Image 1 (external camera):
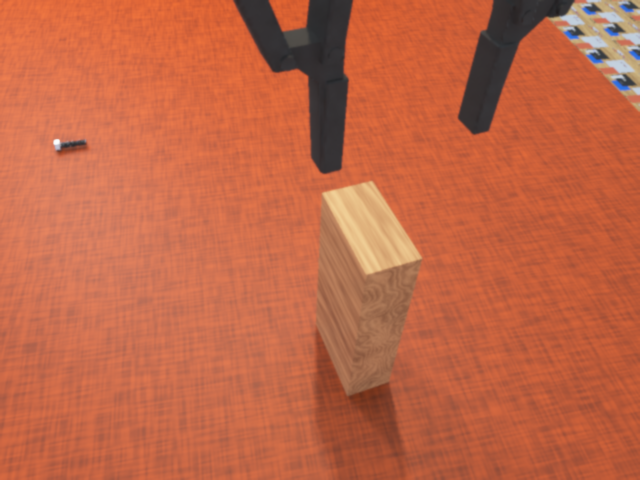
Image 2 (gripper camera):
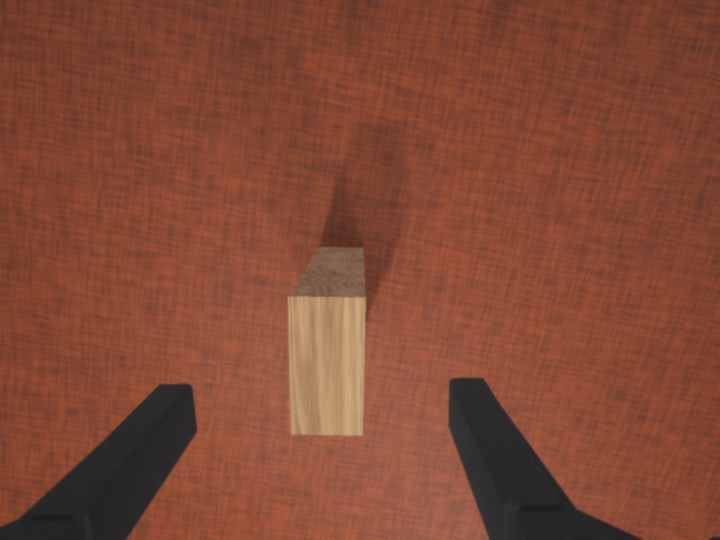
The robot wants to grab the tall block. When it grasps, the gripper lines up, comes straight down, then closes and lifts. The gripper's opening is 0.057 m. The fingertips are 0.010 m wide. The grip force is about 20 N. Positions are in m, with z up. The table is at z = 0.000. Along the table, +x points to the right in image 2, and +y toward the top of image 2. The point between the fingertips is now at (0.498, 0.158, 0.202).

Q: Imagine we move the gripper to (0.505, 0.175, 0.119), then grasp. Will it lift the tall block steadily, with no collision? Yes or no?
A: No

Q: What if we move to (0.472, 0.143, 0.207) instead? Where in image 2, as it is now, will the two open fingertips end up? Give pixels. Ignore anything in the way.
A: (76, 482) and (334, 477)

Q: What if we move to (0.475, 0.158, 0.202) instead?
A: (97, 408) and (349, 403)

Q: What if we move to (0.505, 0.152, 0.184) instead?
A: (248, 392) and (460, 388)
